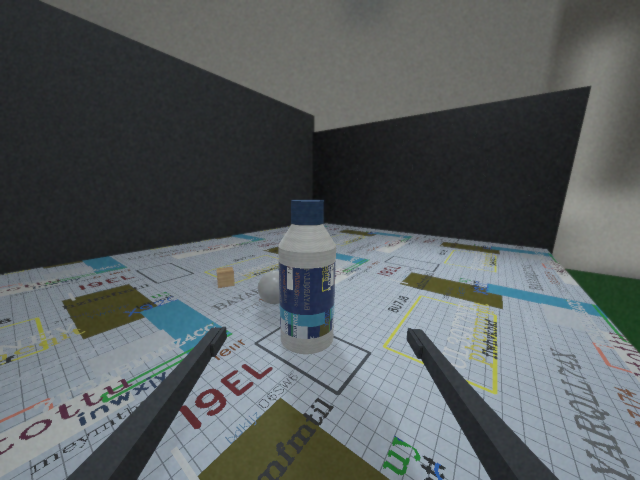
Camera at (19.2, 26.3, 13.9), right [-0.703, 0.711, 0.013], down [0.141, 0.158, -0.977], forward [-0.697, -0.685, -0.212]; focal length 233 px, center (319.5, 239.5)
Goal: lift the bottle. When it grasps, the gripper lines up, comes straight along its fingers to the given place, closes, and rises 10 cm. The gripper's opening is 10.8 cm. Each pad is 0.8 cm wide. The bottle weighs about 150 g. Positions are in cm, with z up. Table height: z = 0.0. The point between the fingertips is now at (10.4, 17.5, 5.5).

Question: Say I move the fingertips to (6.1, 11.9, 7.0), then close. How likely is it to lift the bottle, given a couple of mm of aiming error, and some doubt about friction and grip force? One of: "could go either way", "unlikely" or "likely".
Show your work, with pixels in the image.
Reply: Open fingertips: (245, 268) and (368, 270)
Their height above the table: 7.0 cm
Way in: clear.
The fingers overlap it by 1.9 cm from their tips.
Width at the pads: 4.8 cm
Once gripped, the pads press on it about 15° from head-on.
Weight: about 150 g
Center of mass: (307, 282)
The pads can hold that.
Answer: likely

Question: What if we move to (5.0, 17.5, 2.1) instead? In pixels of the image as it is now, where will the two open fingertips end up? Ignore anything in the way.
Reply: (296, 342) and (432, 343)

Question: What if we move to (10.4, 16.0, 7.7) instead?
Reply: (213, 291) and (386, 292)
